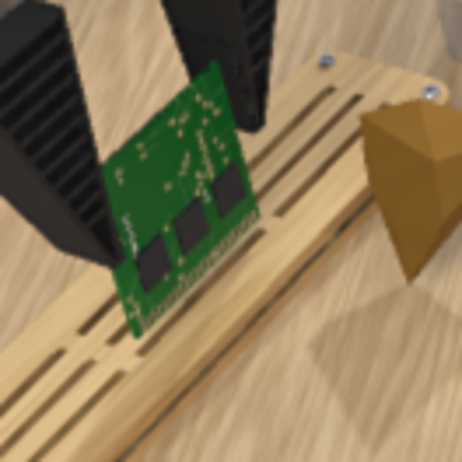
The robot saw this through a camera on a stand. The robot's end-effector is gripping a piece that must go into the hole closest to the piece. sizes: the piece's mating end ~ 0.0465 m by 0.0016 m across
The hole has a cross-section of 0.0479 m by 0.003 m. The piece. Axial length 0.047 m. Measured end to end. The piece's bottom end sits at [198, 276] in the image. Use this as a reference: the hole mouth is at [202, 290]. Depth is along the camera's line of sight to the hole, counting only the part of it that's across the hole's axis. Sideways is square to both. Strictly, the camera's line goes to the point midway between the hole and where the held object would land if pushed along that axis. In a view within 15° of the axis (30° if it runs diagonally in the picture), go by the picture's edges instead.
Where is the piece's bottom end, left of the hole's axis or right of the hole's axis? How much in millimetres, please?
0.1 mm right

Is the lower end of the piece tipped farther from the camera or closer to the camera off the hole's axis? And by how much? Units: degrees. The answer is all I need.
0°

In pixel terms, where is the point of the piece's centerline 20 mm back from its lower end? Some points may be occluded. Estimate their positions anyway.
[178, 212]

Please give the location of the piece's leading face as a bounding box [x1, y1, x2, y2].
[134, 217, 260, 339]

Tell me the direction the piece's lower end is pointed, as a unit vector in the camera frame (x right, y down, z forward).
[0.06, 0.74, 0.67]

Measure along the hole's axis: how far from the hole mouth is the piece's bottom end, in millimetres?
4.7 mm

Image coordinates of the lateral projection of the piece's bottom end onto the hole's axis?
[197, 276]

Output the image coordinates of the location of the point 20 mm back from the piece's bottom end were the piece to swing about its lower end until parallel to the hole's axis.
[178, 212]

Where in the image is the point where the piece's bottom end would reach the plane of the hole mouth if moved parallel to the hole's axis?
[203, 291]
